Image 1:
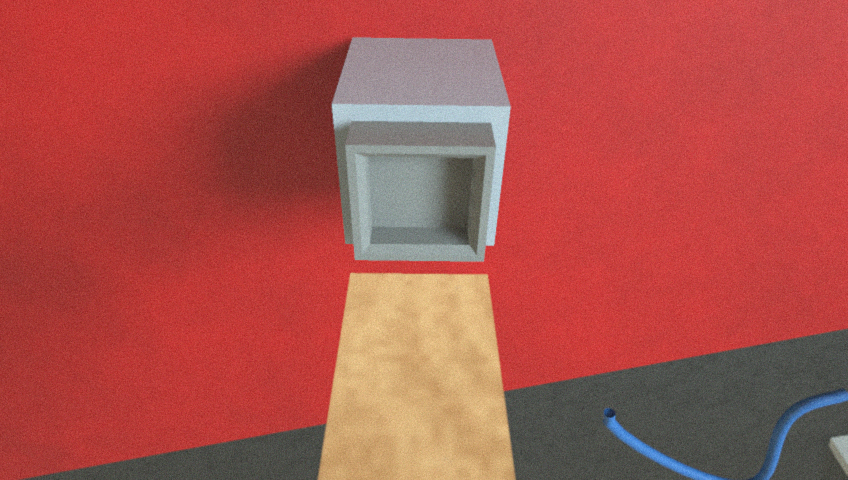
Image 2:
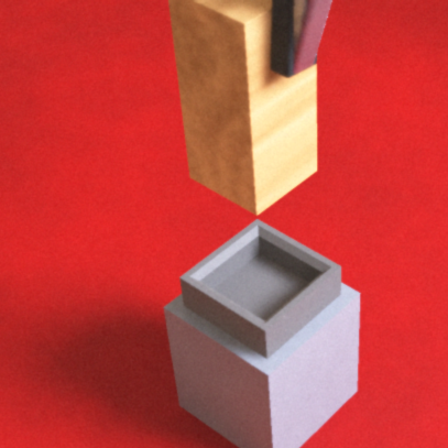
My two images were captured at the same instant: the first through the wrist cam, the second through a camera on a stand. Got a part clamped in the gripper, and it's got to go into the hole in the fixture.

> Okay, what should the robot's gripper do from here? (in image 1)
It's lined up and straight, so slide it straight in.
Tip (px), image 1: (418, 320)
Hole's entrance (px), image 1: (420, 207)
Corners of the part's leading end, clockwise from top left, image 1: (350, 272), (487, 274), (477, 362), (358, 361)
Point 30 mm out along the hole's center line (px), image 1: (418, 290)
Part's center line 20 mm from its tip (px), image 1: (417, 408)
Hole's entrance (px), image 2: (261, 271)
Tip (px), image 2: (253, 174)
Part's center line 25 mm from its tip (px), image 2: (249, 99)
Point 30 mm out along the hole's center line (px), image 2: (256, 196)
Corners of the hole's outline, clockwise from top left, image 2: (198, 276), (258, 230), (322, 267), (264, 316)
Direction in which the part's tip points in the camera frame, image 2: [-0.03, 0.72, 0.69]
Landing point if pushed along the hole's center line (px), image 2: (260, 272)
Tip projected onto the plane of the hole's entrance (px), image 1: (420, 209)
